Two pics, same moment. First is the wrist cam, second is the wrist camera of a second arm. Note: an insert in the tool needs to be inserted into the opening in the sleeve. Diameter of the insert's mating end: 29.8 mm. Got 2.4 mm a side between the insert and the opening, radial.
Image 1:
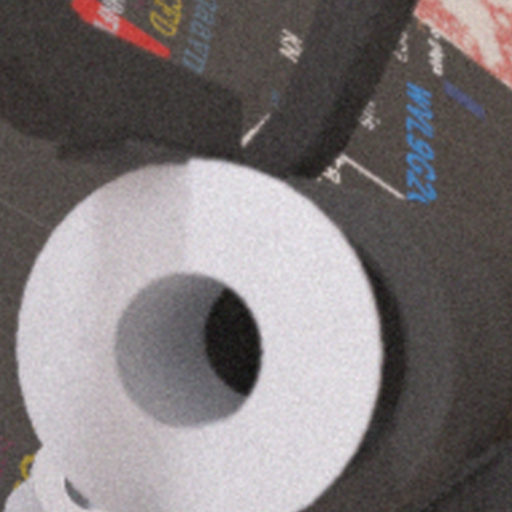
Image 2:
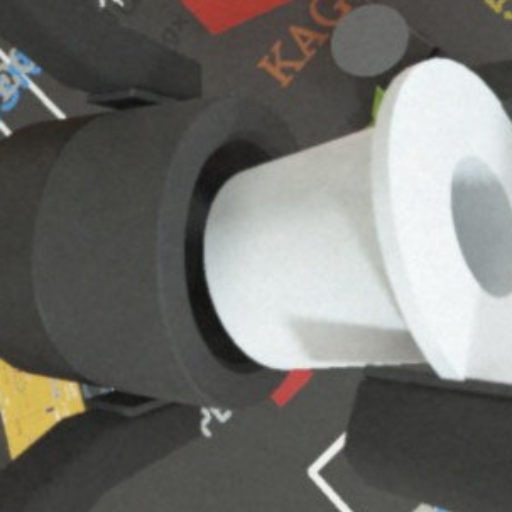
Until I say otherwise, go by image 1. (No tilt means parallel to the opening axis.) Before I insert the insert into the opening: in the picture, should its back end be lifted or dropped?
Lifted
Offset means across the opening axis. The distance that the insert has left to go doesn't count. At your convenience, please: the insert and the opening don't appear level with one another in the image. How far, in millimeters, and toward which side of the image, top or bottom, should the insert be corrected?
Toward the bottom, 2.6 mm
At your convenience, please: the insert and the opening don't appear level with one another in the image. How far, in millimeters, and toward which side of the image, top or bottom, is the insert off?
Toward the top, 2.6 mm
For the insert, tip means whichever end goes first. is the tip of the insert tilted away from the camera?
yes
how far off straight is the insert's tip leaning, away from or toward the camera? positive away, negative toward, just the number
+15°
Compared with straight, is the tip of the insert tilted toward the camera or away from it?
The tip is tilted 15° away from the camera.
